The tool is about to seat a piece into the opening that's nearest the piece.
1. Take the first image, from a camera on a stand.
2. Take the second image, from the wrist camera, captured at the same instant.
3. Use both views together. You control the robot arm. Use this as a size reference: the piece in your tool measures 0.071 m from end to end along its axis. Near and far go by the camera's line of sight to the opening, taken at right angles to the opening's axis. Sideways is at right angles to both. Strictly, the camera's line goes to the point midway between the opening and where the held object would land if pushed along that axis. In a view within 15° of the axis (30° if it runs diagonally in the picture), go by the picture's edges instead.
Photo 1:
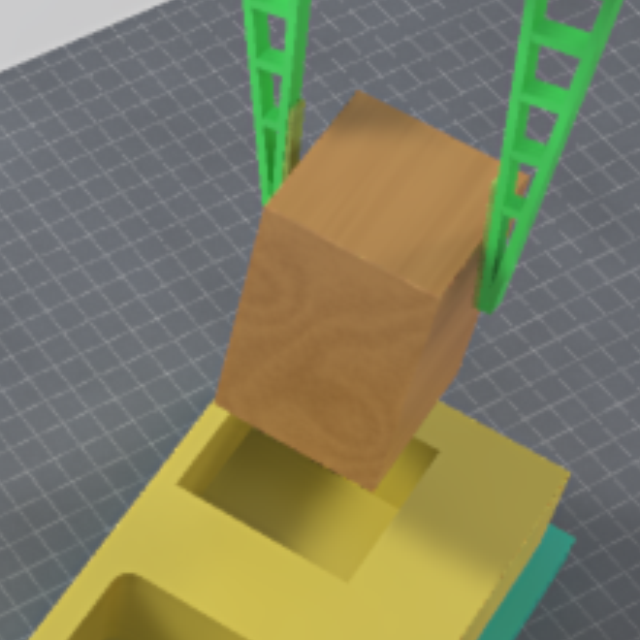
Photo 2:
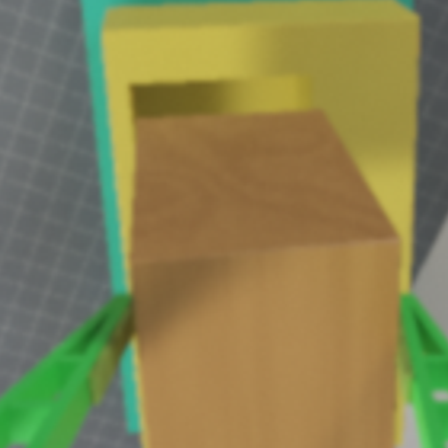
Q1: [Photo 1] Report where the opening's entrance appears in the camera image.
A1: (308, 467)
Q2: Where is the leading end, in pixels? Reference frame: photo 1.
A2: (335, 389)
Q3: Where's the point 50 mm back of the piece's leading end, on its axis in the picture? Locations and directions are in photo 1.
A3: (378, 252)
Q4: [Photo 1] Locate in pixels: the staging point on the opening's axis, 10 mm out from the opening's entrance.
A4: (316, 443)
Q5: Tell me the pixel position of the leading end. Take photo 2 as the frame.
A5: (234, 198)
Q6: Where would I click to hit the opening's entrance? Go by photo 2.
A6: (225, 165)
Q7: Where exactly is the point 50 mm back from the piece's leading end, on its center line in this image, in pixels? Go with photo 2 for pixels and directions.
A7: (258, 303)
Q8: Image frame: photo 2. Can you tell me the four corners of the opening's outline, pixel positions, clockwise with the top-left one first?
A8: (128, 83), (312, 74), (313, 238), (143, 251)
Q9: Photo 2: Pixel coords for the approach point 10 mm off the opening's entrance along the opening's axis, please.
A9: (228, 178)
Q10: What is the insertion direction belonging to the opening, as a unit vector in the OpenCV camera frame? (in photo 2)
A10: [-0.17, -0.38, 0.91]
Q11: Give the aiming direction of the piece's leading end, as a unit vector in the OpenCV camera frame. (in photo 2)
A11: [-0.17, -0.38, 0.91]
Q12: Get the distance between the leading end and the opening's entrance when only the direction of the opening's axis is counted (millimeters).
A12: 29 mm
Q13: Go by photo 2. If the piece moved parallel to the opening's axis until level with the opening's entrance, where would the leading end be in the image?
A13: (225, 157)
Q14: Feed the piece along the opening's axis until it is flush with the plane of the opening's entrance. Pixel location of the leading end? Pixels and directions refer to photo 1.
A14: (313, 461)
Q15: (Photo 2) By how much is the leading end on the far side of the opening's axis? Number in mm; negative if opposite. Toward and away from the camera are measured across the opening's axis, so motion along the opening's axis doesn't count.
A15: -2
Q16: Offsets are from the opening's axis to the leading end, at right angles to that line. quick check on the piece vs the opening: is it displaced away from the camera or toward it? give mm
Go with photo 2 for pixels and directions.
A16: toward the camera, 2 mm
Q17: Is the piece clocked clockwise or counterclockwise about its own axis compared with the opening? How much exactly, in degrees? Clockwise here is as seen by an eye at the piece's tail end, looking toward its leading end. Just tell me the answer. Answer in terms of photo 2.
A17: 0°
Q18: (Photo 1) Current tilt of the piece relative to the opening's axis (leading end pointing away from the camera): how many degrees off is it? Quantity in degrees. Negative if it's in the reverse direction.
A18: 0
